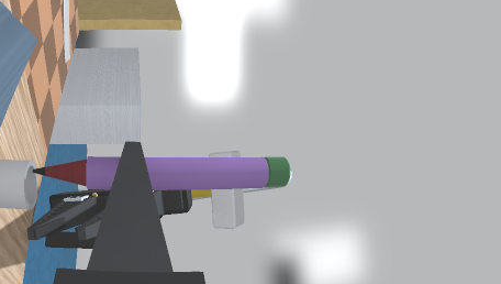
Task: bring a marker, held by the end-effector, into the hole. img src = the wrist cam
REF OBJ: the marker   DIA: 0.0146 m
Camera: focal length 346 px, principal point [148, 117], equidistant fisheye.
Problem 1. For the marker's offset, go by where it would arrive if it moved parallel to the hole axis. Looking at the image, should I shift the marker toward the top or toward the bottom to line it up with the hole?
Shift it toward the bottom of the image.
